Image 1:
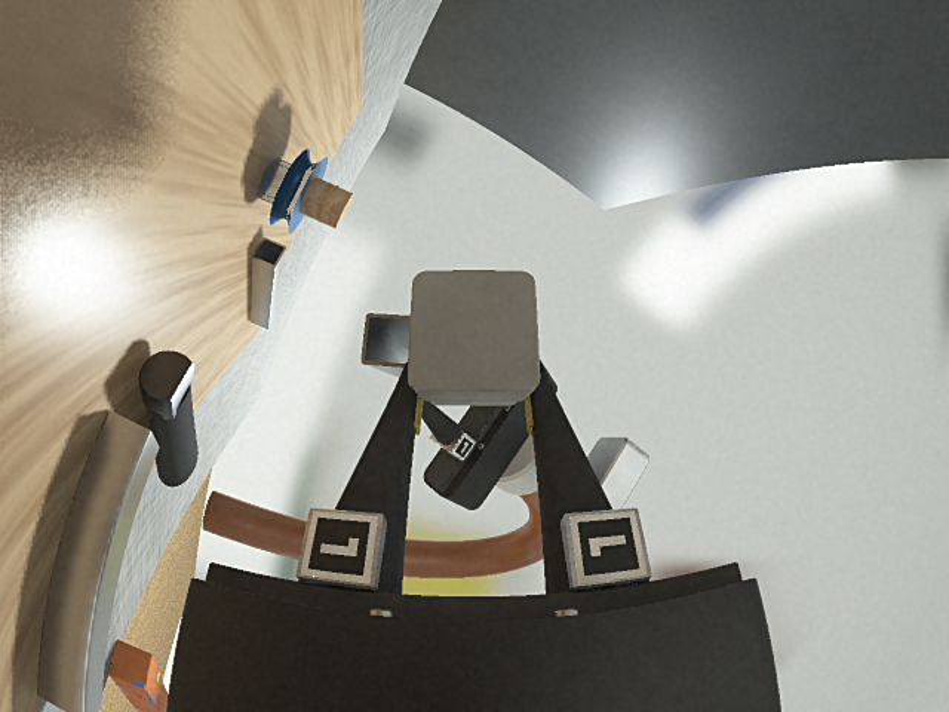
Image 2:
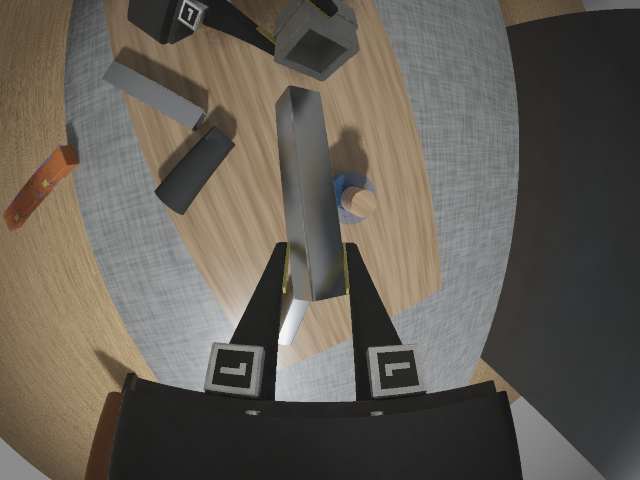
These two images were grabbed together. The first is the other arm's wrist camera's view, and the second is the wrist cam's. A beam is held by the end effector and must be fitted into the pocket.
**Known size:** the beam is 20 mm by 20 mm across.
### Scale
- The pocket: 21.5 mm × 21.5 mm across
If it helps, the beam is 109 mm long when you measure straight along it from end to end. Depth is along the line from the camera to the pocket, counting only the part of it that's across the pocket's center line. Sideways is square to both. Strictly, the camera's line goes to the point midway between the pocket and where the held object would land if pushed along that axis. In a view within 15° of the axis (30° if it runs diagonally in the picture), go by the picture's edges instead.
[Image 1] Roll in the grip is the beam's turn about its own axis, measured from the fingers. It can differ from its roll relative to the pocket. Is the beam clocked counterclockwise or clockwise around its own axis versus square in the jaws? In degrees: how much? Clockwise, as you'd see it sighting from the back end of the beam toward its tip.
Clockwise, 31 degrees

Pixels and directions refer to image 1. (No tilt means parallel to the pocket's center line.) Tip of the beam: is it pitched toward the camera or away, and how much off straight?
Toward, 7°

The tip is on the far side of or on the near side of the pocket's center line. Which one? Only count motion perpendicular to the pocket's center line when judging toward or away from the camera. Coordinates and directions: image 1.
Far side

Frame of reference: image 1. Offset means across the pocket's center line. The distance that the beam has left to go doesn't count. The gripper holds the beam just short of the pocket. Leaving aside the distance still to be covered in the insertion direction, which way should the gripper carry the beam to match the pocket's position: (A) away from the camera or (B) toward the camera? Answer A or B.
B

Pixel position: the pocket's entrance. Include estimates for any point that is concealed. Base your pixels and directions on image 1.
[473, 362]

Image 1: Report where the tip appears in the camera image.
[388, 340]

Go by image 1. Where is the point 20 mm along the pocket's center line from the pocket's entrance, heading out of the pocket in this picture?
[473, 374]

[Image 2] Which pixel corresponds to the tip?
[297, 98]

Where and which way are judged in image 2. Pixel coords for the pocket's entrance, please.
[315, 53]

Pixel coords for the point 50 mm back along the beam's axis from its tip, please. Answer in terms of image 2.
[306, 177]

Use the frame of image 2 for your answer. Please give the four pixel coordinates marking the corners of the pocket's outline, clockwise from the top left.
[309, 30], [347, 50], [321, 74], [284, 59]

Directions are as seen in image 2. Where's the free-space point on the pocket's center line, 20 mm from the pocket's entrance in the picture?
[316, 81]

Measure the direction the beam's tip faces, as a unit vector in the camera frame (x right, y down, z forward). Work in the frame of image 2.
[-0.12, -0.99, 0.06]

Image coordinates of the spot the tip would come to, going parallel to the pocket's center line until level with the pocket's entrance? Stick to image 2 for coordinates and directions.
[297, 95]

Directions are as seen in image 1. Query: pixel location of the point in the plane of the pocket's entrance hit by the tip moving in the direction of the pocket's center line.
[386, 338]
